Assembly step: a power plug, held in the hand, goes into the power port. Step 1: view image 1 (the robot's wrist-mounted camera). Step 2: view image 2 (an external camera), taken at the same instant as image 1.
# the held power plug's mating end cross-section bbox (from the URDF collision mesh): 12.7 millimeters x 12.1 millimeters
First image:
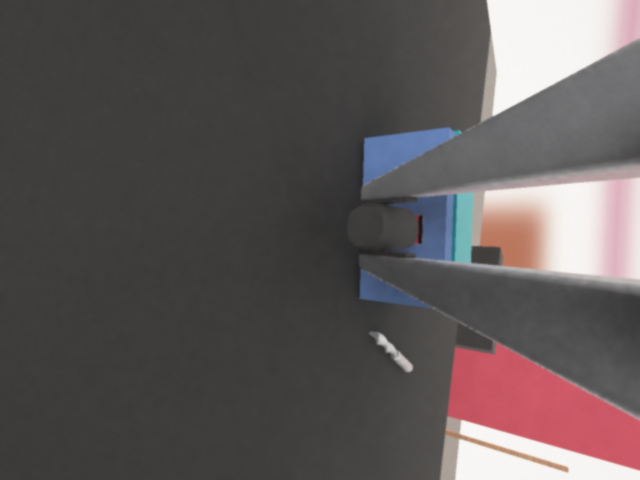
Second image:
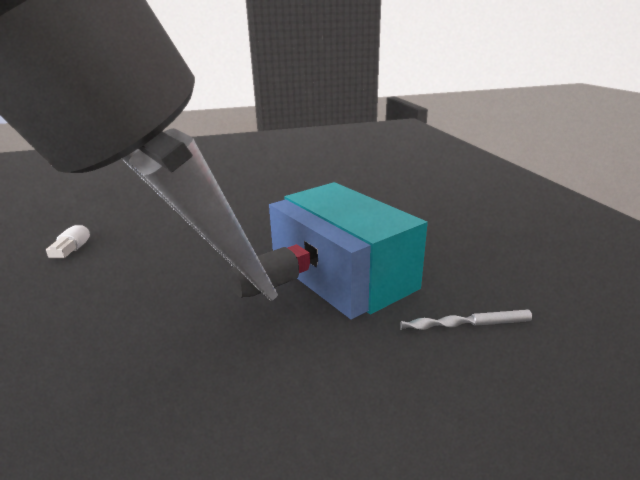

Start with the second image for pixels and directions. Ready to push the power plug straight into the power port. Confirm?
Yes. It's lined up and straight, so slide it straight in.
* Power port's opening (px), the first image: [409, 229]
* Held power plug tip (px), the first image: [405, 229]
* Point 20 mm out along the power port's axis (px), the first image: [393, 228]
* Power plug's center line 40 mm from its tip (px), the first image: [368, 226]
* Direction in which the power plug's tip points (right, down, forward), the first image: [0.54, 0.00, 0.84]
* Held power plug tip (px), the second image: [303, 257]
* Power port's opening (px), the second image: [311, 254]
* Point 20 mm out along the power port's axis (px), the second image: [281, 265]
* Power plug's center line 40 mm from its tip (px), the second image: [240, 281]
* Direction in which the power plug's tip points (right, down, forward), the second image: [0.80, -0.29, 0.52]
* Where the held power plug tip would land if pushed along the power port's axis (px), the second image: [311, 254]
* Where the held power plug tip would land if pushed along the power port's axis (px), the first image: [409, 229]
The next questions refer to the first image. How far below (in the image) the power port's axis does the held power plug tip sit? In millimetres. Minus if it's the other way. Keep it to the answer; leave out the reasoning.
0.0
